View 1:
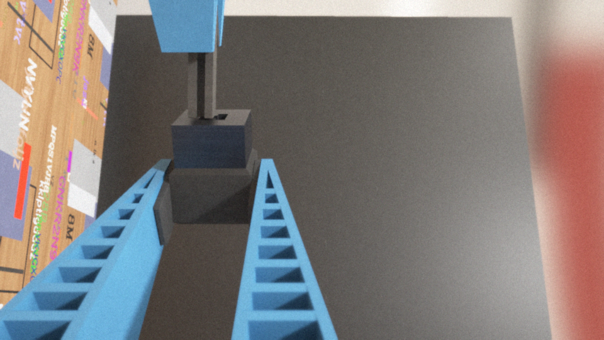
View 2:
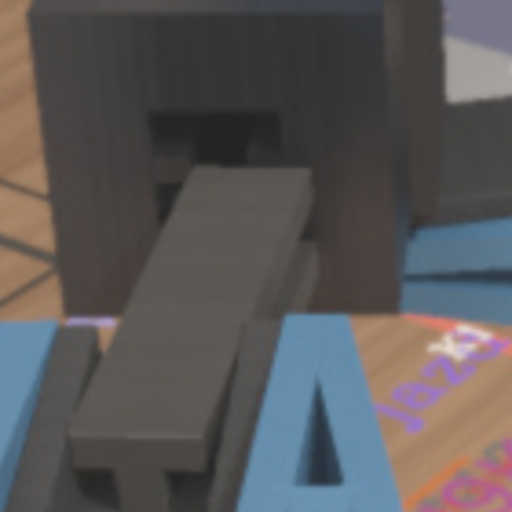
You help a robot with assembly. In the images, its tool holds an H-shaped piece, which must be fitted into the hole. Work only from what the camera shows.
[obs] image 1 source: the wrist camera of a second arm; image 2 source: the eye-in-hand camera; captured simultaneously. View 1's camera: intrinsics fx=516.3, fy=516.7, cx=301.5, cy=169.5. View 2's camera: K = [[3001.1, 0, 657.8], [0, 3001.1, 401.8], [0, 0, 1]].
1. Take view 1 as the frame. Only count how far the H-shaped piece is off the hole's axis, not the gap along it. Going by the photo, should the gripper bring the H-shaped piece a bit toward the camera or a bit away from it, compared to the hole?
A bit away from the camera, 1.6 mm.
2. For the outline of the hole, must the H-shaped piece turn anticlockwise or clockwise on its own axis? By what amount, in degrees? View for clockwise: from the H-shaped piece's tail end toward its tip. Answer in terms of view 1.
1° clockwise
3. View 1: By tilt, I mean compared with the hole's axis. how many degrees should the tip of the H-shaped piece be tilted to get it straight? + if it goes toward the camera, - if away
-4°
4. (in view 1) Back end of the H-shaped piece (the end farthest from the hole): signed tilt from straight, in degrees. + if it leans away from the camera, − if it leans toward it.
4°
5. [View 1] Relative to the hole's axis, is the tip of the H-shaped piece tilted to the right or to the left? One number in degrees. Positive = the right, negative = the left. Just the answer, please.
-4
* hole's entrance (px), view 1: (213, 116)
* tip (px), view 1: (201, 116)
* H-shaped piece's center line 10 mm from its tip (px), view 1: (202, 82)
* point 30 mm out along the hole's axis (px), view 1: (207, 13)
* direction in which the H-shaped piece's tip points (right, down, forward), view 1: [-0.06, 0.97, 0.25]
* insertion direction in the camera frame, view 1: [0.00, 0.94, 0.33]
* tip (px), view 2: (257, 219)
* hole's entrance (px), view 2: (218, 170)
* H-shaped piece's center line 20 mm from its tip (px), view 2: (188, 382)
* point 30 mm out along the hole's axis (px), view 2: (153, 452)
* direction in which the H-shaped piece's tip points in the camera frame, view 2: [0.07, -0.50, 0.86]
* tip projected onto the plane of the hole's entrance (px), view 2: (258, 214)
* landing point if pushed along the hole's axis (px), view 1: (202, 118)
